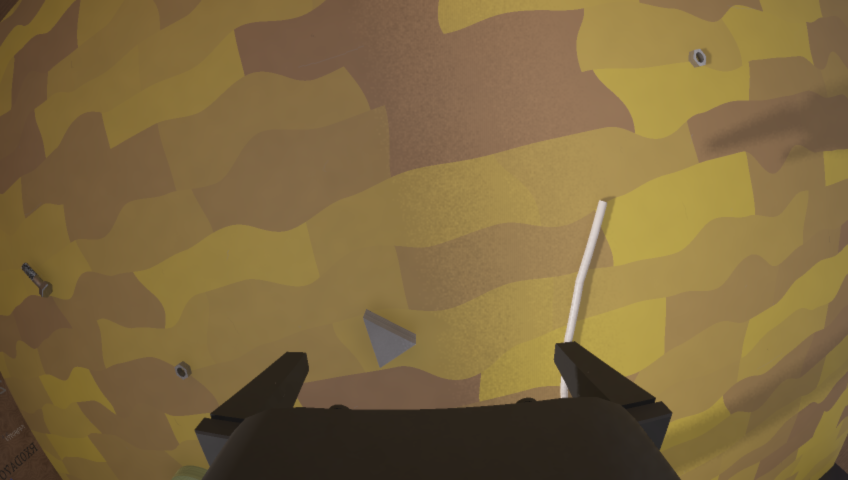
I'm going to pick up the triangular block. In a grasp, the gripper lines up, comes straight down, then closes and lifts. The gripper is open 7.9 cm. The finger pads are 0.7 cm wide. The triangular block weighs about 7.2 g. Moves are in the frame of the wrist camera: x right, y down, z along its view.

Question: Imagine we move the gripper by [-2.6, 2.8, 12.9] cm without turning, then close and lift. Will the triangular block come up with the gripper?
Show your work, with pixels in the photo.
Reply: Open fingertips: [329, 339] and [447, 337]
Their height above the table: 1.0 cm
Way in: clear.
The fingers overlap it by 0.5 cm from their tips.
Width at the pads: 2.9 cm
Once gripped, the pads press on it about 5° from head-on.
Weight: about 7.2 g
Center of mass: [387, 338], 0.4 cm horizontally from the middle of where it's gripped
The pads can hold that.
Answer: Yes
